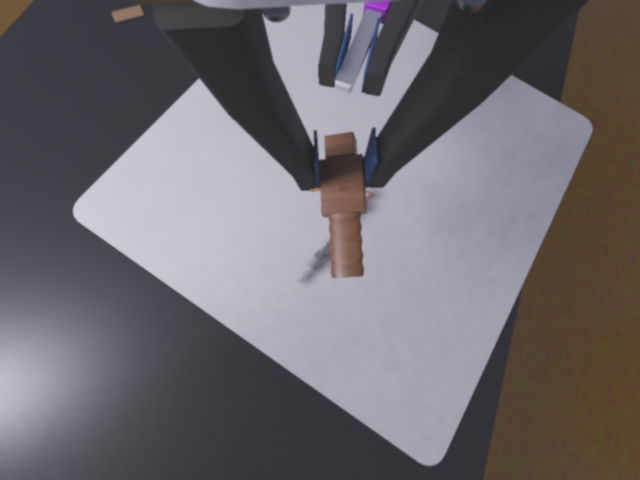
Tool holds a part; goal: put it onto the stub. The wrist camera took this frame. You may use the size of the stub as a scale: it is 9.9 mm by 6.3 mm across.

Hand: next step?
Swing the part's back end 24 deg left and 4 deg closer to the camera, pivoting on its leading end. Turn it 14 deg clockwise, as seen from its back end. Move the part 9.7 mm left and 3.2 mm closer to the camera. Then slide it straight on.
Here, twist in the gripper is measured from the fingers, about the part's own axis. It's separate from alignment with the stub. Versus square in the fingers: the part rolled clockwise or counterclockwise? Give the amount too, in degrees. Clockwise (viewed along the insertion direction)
Counterclockwise, 14 deg
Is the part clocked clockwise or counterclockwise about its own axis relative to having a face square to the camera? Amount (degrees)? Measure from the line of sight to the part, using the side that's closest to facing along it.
Counterclockwise, 11 deg
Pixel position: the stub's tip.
(342, 88)
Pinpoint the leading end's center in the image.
(340, 138)
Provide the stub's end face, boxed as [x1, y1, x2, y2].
[336, 84, 348, 92]
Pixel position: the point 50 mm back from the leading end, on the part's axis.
(345, 227)
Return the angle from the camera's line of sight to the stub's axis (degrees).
51 deg
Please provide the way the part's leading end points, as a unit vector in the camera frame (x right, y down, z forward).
[-0.04, -0.99, 0.14]
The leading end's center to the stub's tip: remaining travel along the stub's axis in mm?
26.9 mm
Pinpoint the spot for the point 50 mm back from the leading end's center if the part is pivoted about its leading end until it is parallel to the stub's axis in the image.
(308, 218)
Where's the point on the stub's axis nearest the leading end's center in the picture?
(325, 127)
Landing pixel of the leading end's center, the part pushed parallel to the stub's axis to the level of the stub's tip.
(356, 99)
